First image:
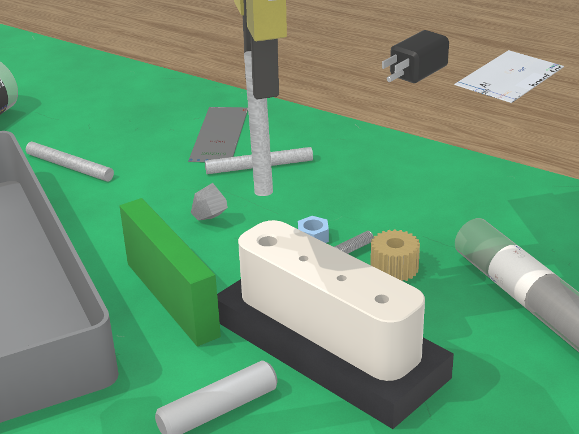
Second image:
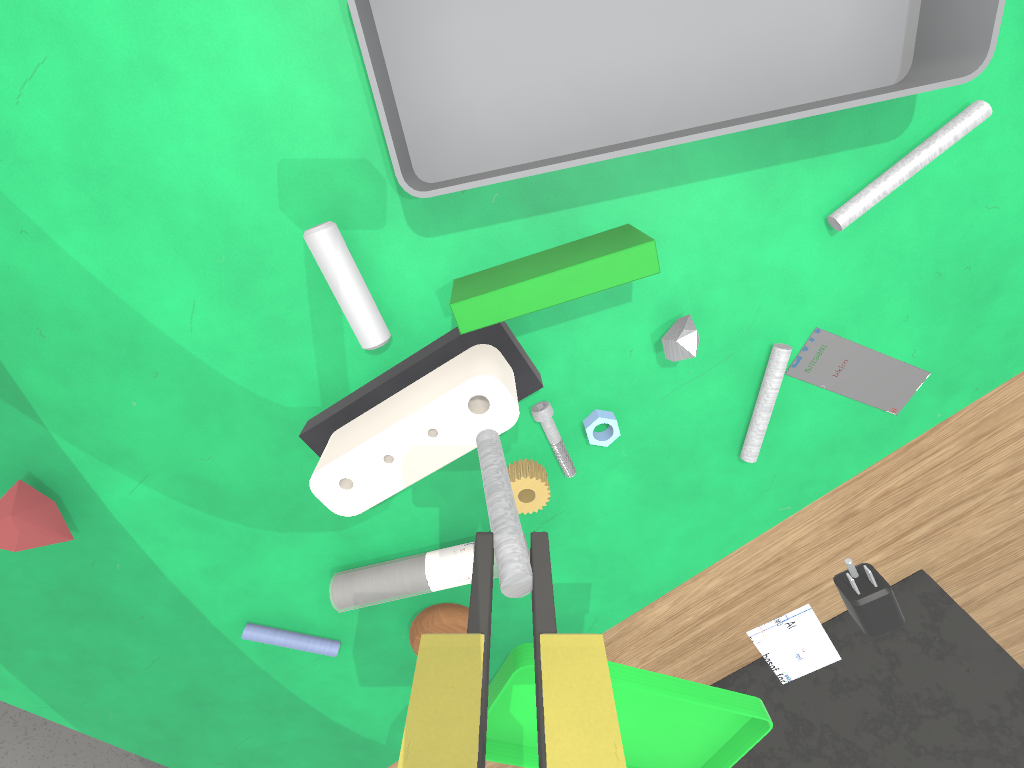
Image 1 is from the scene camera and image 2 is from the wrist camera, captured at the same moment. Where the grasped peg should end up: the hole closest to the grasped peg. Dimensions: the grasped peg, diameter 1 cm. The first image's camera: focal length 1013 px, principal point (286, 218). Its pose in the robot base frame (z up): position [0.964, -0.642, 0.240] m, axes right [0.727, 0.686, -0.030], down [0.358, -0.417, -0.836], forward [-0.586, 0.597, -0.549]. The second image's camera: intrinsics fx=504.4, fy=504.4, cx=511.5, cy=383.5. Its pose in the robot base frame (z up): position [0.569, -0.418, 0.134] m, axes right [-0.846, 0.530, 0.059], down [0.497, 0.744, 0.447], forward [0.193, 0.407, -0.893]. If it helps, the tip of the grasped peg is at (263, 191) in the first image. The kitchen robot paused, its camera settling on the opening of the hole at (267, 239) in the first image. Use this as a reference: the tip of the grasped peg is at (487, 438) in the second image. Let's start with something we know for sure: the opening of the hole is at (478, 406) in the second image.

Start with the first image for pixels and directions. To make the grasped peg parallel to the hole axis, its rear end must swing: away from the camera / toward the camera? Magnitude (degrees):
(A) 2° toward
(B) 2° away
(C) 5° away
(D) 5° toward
D
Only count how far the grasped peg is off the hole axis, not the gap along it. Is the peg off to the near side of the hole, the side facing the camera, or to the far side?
far
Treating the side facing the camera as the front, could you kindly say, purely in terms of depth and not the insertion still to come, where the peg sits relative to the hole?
Behind it
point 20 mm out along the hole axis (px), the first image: (266, 209)
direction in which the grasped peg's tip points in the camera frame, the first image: [0.05, 0.88, 0.47]
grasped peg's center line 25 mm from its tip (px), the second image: (495, 474)
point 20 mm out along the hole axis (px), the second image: (478, 428)
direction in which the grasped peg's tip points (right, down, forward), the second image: [-0.15, -0.44, 0.88]
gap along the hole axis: 29 mm
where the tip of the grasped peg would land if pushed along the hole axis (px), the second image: (486, 405)
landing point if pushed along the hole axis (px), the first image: (266, 236)
